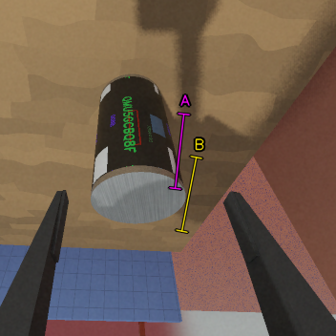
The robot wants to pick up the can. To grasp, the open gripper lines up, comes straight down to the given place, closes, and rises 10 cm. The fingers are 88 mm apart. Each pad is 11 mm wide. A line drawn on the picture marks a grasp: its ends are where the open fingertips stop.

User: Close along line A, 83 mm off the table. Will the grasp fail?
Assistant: Yes.
